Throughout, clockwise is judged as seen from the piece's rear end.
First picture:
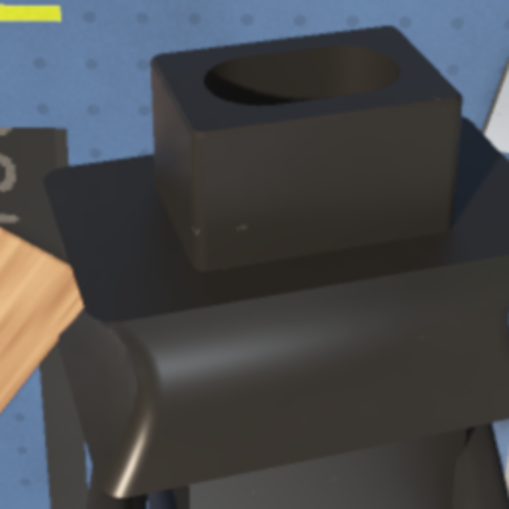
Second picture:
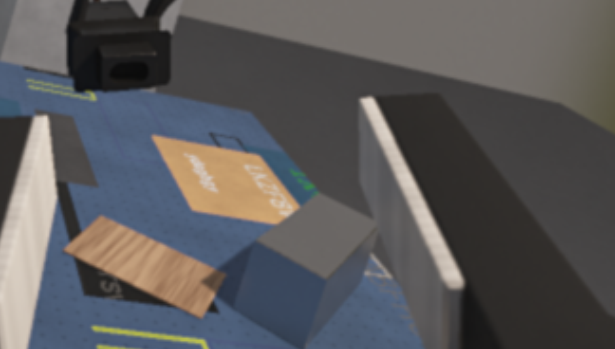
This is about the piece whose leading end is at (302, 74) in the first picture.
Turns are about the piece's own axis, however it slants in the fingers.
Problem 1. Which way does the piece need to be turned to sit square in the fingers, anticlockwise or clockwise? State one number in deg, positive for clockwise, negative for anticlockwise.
-16
